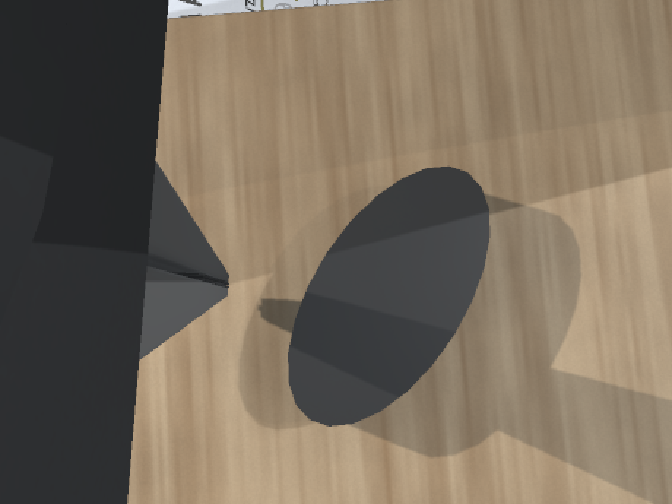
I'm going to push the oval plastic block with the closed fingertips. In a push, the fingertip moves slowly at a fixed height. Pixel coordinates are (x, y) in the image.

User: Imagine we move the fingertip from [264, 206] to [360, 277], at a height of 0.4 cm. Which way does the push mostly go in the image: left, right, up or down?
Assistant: right

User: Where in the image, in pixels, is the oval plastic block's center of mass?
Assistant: [386, 294]

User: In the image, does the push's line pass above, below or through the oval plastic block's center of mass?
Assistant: Through it

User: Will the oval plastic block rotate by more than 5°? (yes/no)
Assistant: no
